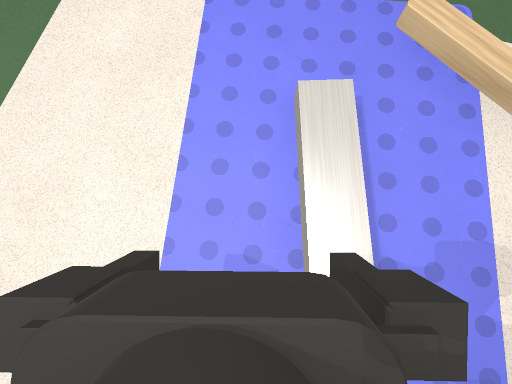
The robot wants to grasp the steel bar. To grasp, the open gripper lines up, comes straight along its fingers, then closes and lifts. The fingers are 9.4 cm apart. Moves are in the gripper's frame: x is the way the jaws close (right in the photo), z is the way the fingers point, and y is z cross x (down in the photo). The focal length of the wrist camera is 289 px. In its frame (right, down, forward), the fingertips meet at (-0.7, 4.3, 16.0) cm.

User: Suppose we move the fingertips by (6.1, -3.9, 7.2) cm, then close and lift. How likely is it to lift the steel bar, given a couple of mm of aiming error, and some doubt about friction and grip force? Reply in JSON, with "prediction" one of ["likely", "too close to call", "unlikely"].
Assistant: {"prediction": "too close to call"}

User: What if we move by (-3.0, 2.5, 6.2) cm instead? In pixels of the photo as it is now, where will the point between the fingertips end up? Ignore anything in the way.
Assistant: (210, 278)

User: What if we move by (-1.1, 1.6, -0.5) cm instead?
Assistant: (223, 302)

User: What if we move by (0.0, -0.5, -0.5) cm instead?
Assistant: (243, 262)

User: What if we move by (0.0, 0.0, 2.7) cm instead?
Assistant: (246, 257)
